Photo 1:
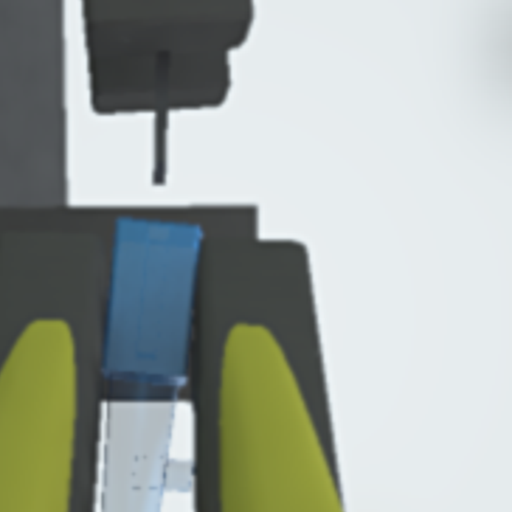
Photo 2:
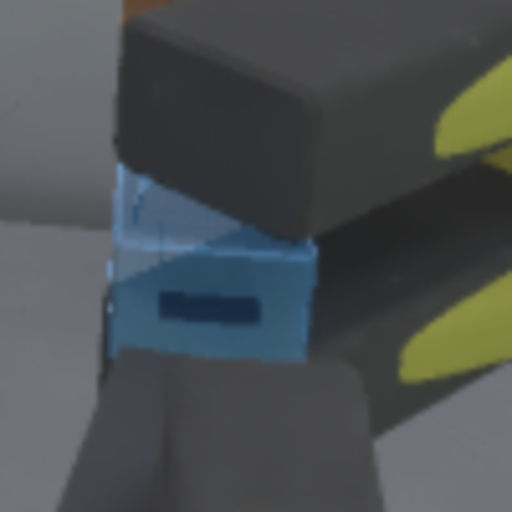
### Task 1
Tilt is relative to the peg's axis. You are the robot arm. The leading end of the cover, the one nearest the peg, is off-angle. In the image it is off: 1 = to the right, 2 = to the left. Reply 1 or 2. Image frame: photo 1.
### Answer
1
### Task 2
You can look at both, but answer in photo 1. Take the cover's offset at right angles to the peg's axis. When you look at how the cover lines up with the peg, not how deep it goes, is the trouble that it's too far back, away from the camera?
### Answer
No
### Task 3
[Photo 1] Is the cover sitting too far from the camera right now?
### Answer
No
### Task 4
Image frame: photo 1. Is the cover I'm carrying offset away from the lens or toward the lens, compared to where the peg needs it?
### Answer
It's offset toward the lens.
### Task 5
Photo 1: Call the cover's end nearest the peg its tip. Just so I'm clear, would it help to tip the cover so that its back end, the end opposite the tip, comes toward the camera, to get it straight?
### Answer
Yes
